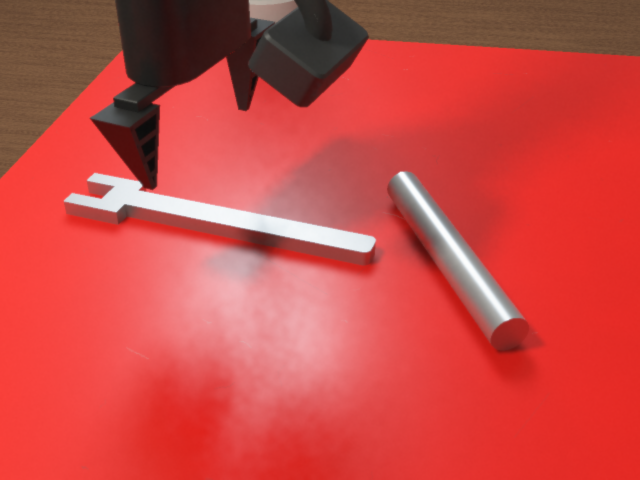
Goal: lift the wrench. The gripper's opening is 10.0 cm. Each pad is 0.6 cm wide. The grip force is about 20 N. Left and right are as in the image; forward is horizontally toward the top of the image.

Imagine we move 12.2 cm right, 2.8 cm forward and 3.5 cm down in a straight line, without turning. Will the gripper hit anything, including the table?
No.
